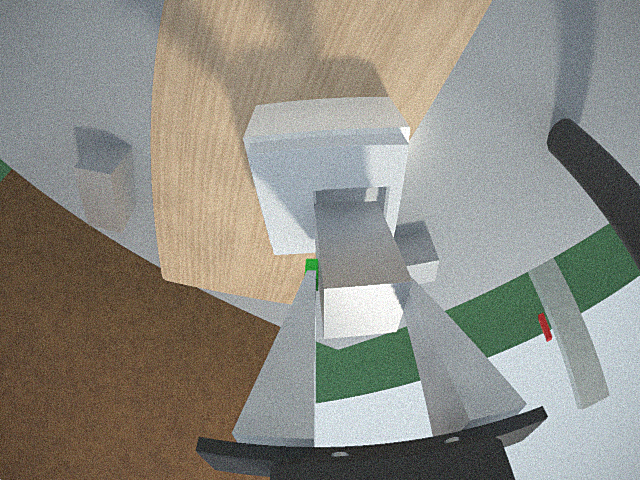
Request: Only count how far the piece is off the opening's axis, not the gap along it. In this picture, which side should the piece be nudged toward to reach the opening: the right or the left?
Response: It should be nudged toward the right.

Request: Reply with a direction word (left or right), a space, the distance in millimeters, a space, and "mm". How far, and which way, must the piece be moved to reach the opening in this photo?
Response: right 6.0 mm

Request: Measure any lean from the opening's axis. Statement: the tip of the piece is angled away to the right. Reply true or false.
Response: false

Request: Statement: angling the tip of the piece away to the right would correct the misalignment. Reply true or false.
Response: true

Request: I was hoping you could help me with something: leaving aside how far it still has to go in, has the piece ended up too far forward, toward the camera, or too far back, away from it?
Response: back

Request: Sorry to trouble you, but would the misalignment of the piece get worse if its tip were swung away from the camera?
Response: Yes

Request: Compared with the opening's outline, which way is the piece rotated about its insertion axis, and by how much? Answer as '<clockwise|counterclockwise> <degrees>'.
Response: clockwise 3

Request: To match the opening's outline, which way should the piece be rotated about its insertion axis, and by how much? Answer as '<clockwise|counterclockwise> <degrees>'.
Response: counterclockwise 3

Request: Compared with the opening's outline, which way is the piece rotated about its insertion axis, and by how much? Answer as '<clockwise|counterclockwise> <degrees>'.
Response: clockwise 3
